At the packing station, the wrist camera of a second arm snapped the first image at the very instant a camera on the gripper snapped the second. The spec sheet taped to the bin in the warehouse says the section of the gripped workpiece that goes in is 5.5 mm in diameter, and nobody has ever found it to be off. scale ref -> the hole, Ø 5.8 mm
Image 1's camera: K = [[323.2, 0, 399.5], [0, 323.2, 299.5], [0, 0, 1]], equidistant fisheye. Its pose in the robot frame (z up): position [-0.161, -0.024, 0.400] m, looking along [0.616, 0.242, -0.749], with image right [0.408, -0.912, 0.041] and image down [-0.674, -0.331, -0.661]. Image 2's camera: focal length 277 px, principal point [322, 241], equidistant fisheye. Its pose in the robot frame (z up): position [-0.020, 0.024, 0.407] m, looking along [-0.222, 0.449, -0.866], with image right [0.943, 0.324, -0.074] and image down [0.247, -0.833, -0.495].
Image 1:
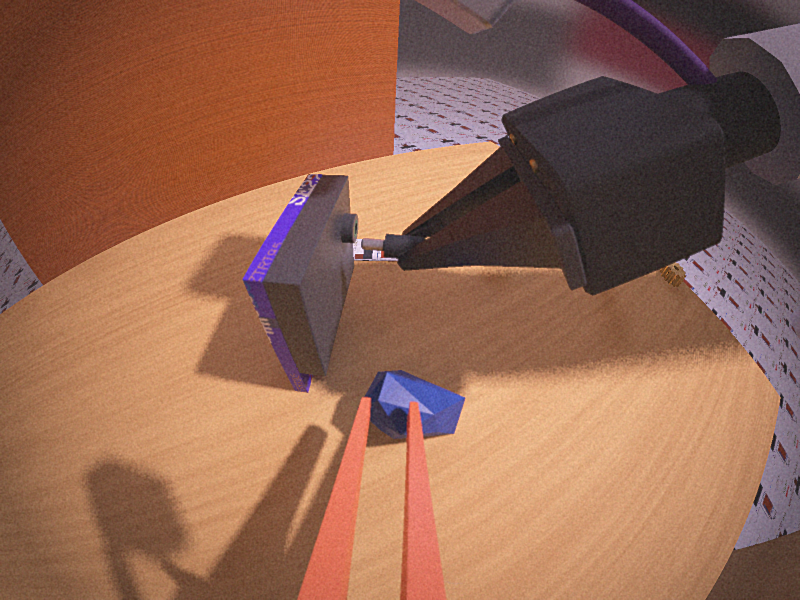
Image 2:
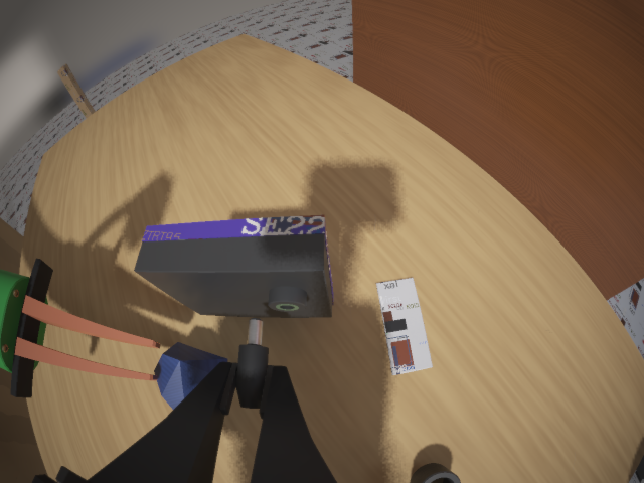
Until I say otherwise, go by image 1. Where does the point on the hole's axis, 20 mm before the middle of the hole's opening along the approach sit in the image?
[396, 231]
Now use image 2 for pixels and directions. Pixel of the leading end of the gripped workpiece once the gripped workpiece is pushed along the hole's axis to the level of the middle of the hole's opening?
[257, 306]
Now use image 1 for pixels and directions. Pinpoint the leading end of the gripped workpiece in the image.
[361, 243]
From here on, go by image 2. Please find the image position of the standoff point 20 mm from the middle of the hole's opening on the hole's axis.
[285, 358]
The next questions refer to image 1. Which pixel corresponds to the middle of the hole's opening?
[355, 228]
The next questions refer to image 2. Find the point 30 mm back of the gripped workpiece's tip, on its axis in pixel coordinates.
[250, 396]
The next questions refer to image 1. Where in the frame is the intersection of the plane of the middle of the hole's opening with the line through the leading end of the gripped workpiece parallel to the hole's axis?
[350, 242]
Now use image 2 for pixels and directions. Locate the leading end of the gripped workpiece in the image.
[256, 319]
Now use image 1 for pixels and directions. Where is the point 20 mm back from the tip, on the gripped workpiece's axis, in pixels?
[404, 247]
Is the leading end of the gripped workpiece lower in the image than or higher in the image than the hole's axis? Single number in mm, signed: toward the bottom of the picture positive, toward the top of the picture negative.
6.9
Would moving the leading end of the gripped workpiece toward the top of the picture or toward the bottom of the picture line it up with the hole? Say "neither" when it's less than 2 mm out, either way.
up
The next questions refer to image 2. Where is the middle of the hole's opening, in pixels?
[287, 307]
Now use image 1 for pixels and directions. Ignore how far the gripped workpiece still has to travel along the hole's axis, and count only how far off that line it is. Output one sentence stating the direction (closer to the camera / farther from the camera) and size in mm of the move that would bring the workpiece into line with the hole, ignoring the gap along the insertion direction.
Move it 9.7 mm farther from the camera.
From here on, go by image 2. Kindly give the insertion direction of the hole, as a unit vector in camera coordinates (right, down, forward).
[0.00, -0.87, 0.50]
